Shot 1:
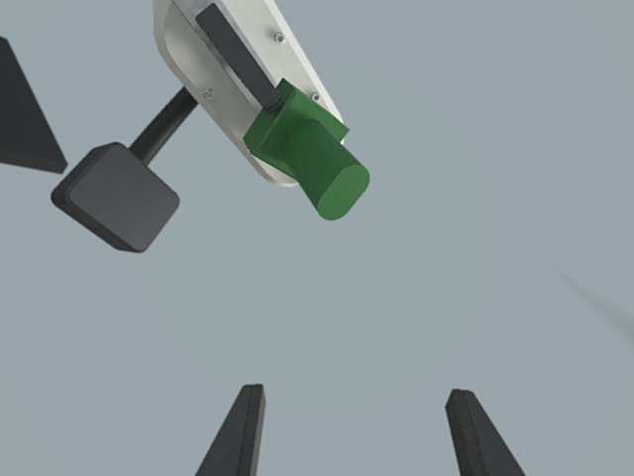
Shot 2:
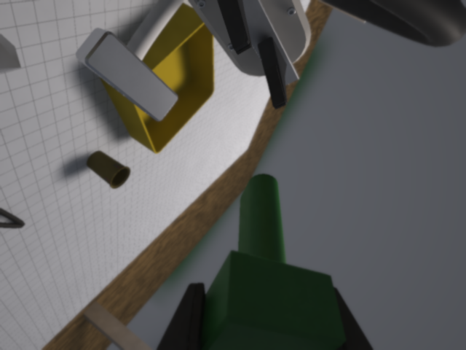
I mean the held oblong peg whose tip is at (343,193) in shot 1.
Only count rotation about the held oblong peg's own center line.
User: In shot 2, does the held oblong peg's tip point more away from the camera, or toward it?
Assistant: Away

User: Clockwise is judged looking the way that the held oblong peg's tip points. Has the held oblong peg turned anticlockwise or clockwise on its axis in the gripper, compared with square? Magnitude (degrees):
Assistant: Clockwise, 19 deg

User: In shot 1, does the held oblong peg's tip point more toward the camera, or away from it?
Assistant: Toward
